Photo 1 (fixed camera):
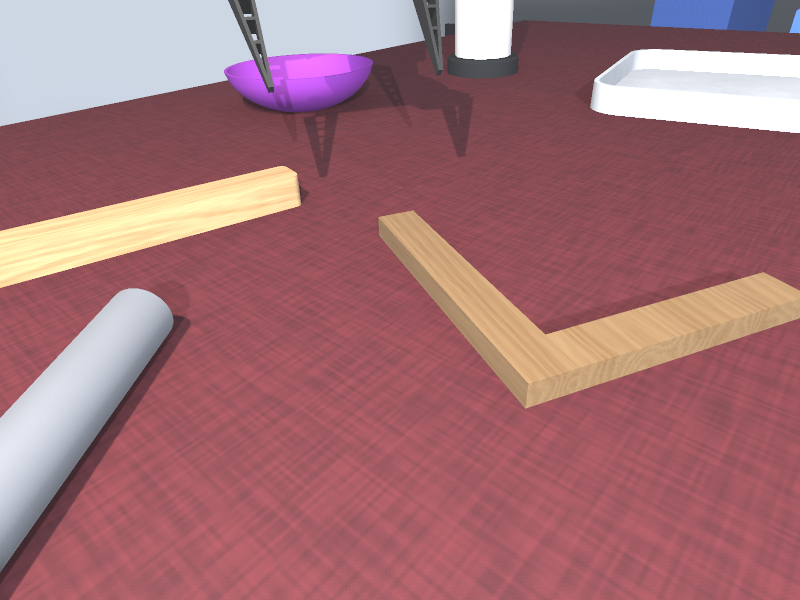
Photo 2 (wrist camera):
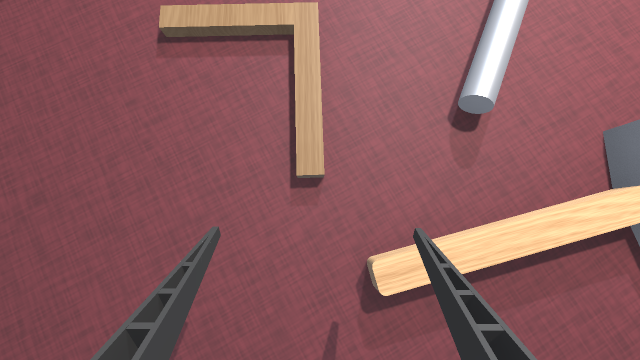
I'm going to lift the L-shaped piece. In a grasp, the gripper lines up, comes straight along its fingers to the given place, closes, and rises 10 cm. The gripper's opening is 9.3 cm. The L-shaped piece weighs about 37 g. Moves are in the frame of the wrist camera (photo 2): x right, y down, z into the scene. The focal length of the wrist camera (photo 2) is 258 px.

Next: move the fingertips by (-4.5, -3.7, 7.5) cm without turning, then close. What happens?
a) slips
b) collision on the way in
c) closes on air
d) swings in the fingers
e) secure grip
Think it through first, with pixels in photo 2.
Open fingertips: (198, 163) and (319, 164)
Their height above the table: 0.7 cm
Way in: a finger hits the L-shaped piece at (322, 172).
Answer: b
